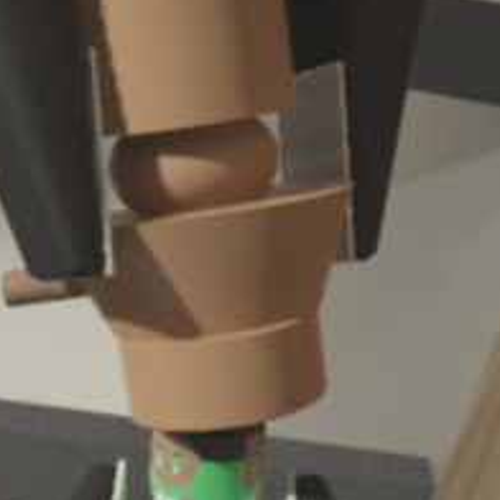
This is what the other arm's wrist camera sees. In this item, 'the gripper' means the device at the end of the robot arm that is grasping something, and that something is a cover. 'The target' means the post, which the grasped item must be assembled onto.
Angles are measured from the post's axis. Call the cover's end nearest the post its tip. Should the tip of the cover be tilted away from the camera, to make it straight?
Yes
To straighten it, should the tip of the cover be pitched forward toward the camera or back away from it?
The tip should be pitched back away from the camera.
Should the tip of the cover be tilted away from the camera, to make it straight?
Yes
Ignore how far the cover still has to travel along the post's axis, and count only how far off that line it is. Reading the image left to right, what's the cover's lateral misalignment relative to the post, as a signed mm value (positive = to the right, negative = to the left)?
+2.3 mm
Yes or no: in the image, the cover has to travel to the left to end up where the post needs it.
Yes
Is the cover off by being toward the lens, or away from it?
Toward the lens, 4.4 mm.
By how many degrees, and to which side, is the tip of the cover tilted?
12° to the right
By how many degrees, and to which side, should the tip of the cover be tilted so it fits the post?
12° to the left
